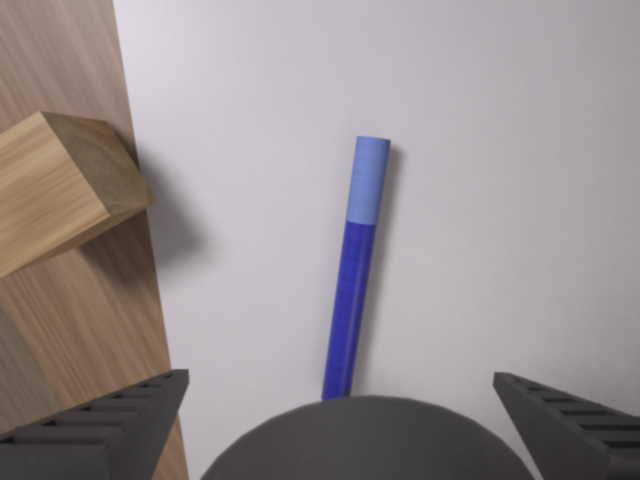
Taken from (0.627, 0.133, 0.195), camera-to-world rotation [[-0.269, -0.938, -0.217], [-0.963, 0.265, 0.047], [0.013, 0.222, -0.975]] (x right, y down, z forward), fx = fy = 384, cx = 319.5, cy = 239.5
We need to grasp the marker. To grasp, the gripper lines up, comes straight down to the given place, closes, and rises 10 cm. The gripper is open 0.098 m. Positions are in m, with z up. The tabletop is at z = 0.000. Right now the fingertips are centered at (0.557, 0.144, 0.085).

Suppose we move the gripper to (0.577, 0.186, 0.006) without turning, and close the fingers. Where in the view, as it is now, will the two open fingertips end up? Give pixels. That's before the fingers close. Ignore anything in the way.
(146, 275) and (337, 278)

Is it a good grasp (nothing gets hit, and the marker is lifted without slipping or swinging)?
No

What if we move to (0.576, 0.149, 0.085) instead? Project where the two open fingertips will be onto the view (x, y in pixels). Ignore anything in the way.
(154, 325) and (469, 329)

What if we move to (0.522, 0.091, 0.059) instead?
(367, 382) and (610, 384)

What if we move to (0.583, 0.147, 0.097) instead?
(131, 322) and (486, 327)

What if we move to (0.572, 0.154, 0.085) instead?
(142, 342) and (453, 346)
